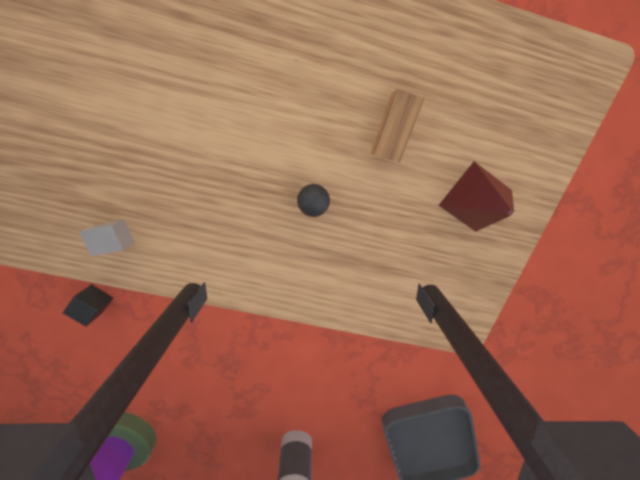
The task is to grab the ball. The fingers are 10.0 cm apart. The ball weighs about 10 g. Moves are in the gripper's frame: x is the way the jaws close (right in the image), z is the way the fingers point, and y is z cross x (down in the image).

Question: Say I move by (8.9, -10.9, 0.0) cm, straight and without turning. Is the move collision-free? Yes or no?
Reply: Yes

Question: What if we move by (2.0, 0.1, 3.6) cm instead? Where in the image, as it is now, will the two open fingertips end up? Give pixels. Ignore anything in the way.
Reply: (262, 261) and (430, 262)

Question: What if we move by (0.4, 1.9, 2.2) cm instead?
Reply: (231, 298) and (406, 299)
